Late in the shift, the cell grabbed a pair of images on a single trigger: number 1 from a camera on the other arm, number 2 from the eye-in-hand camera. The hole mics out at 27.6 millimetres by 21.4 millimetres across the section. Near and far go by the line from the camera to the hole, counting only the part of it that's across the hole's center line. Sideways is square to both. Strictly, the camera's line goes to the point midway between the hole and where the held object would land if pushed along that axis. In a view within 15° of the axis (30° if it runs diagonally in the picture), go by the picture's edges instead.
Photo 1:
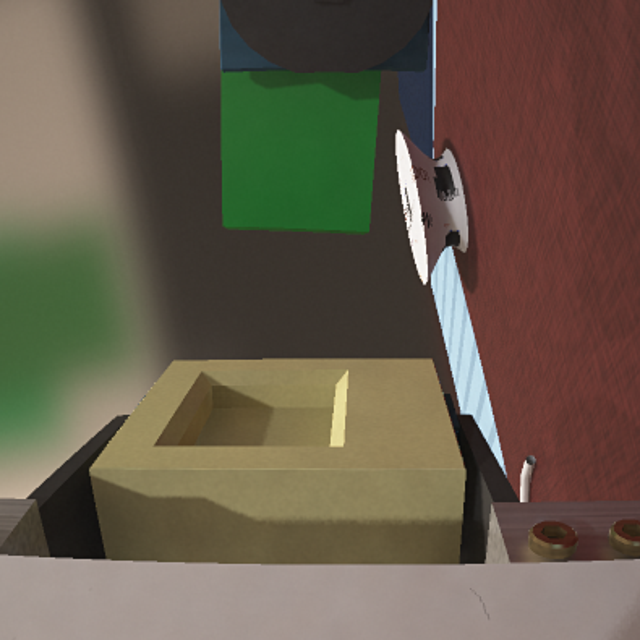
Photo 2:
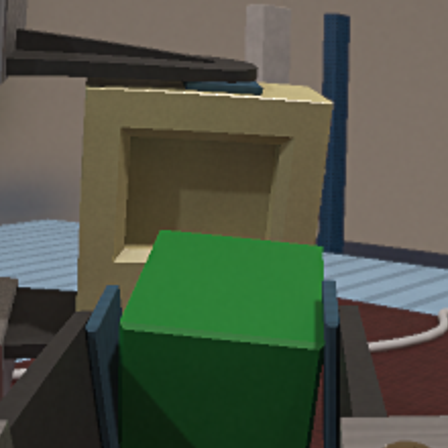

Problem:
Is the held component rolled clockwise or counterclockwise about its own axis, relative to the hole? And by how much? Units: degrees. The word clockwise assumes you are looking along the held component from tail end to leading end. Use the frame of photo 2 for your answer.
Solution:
counterclockwise, 1°
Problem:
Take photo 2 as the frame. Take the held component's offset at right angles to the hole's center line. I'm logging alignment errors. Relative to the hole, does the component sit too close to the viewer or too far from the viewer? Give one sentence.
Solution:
It sits too far from the viewer.
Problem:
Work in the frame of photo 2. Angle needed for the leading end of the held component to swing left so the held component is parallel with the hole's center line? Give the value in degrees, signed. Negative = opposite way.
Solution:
13
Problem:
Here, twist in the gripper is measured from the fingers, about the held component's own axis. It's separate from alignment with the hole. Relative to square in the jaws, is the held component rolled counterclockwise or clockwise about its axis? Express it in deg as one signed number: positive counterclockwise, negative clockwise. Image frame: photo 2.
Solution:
-7
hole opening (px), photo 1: [261, 403]
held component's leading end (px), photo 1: [302, 203]
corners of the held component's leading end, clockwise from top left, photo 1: [252, 178], [362, 183], [363, 234], [228, 229]
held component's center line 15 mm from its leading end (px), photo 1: [305, 100]
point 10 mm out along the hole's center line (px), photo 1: [258, 339]
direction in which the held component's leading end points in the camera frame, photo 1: [-0.06, 0.79, 0.61]
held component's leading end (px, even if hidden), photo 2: [236, 291]
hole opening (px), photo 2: [202, 199]
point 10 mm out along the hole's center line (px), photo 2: [209, 214]
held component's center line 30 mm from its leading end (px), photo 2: [218, 388]
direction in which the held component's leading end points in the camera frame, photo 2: [0.04, -0.47, 0.88]
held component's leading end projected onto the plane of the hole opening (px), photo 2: [212, 234]
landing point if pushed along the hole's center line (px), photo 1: [306, 397]
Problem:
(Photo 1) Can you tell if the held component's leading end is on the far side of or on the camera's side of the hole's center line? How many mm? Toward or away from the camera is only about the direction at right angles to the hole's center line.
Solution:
far side, 1.5 mm
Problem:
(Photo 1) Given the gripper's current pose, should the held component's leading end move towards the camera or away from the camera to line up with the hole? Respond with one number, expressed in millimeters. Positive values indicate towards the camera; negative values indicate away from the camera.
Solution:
1.5
